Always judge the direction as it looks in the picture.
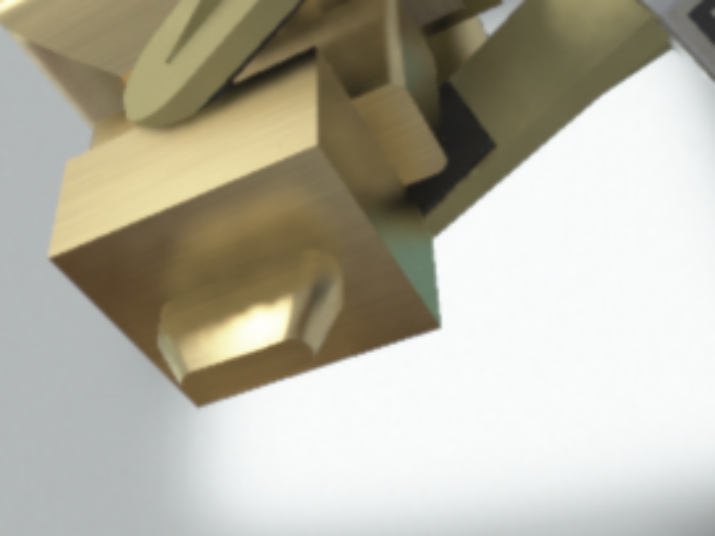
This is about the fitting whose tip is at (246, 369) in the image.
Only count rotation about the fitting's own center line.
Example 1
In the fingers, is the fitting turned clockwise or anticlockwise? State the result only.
Clockwise

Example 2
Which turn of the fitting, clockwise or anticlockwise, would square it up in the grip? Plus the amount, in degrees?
Anticlockwise, 16 degrees
